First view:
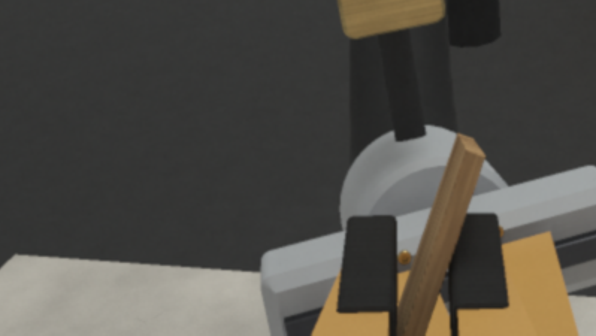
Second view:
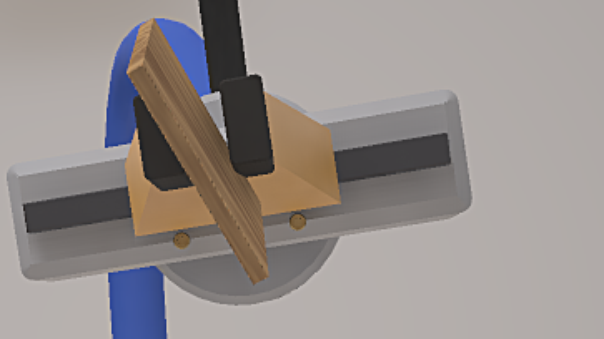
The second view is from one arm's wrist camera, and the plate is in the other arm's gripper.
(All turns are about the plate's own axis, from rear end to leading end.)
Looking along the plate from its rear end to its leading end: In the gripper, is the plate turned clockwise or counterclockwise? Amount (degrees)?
clockwise, 19.9°
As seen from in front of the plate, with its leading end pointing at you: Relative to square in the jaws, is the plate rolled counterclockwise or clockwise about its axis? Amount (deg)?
counterclockwise, 19.9°
